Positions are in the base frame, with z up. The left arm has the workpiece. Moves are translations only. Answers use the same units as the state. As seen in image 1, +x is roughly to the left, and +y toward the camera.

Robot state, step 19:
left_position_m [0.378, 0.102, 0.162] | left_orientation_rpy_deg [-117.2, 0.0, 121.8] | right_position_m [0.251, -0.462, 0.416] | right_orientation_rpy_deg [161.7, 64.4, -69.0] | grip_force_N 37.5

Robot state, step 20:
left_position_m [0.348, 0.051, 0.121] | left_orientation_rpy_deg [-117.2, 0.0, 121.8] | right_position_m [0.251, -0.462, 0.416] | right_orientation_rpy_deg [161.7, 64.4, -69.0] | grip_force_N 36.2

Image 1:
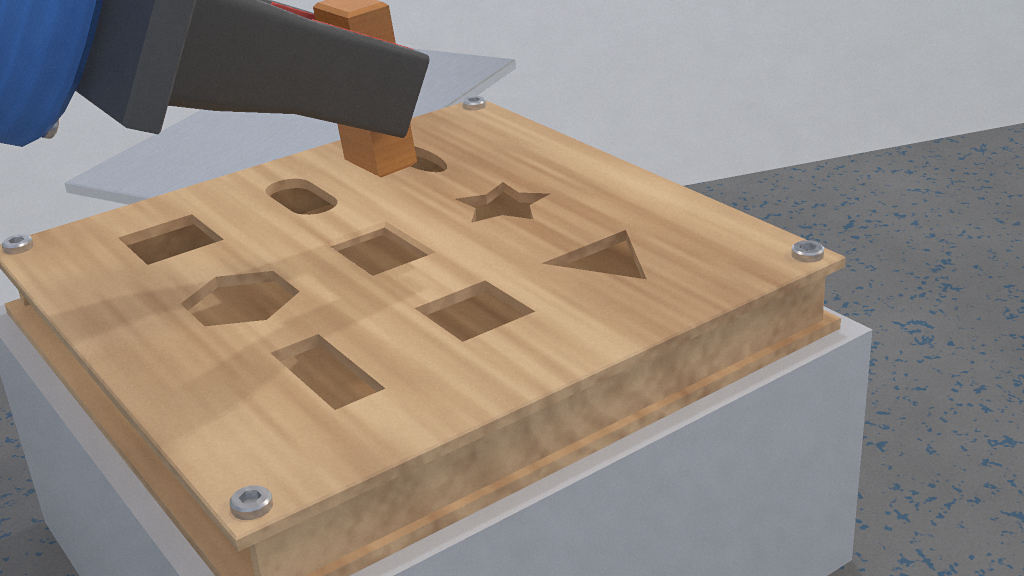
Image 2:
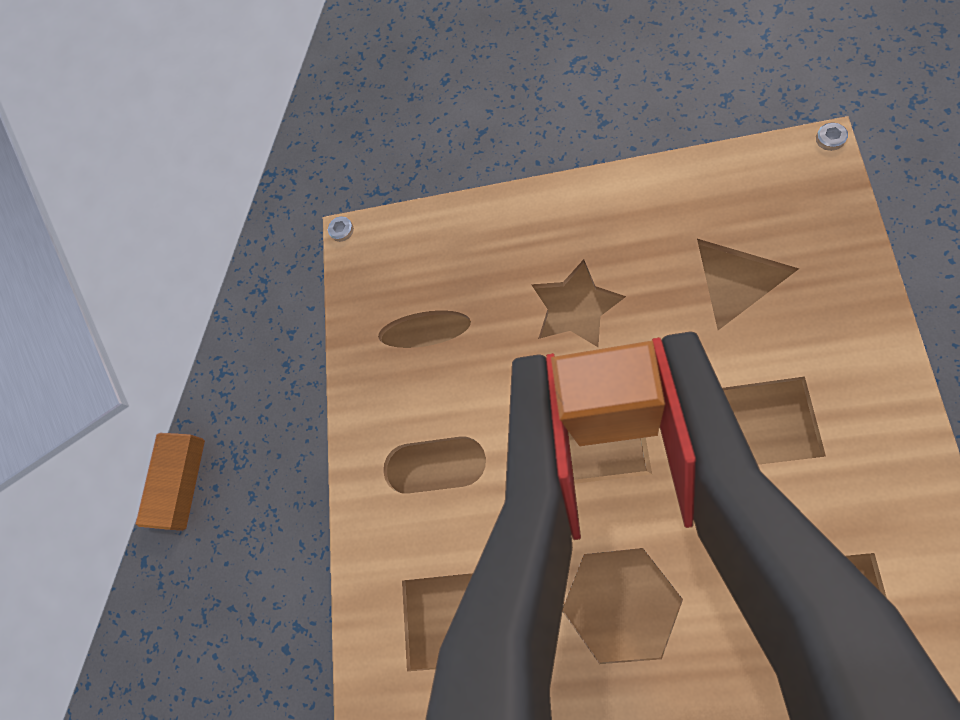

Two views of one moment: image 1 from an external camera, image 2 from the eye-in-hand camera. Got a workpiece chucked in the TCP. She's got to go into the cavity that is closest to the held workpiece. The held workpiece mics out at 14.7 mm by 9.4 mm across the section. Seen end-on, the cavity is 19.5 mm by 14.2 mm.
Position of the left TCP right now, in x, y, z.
[0.348, 0.051, 0.121]
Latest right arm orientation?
[161.7, 64.4, -69.0]
